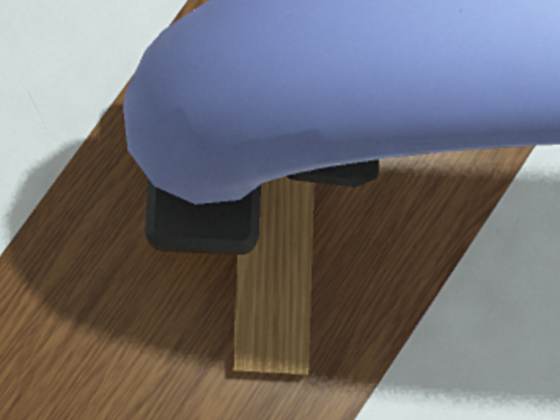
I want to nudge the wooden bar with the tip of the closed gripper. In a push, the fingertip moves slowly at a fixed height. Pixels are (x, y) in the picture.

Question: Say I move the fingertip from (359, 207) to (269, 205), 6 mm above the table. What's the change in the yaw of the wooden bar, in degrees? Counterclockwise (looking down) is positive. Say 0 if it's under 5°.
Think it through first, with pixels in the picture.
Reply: In the picture, it goes mostly left.
The center of mass is at (273, 262).
The push's line passes above the center of mass.
Pushing left, above the center of mass, turns it counterclockwise.
Answer: 22
